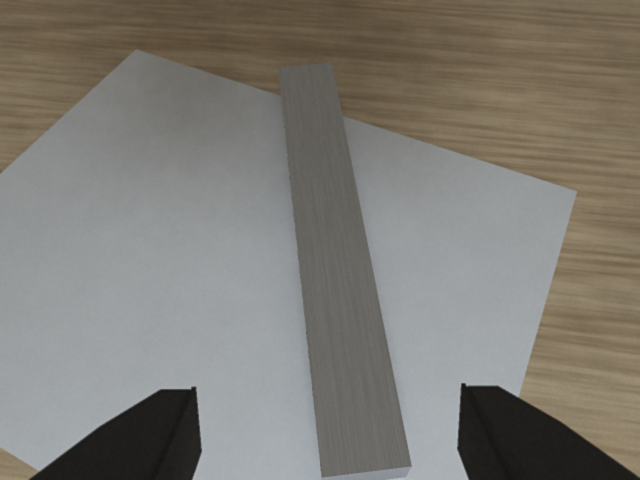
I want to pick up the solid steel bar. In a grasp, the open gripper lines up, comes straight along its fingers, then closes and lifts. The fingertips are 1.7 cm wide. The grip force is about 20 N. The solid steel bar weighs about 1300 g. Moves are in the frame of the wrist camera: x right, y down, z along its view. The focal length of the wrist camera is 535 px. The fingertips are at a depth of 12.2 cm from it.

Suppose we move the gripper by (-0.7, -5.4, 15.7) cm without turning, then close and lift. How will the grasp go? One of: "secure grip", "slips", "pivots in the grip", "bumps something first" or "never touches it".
secure grip

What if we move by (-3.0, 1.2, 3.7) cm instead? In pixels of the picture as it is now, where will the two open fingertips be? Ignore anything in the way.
(126, 418) and (325, 416)

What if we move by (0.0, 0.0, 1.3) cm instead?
(210, 402) and (445, 399)
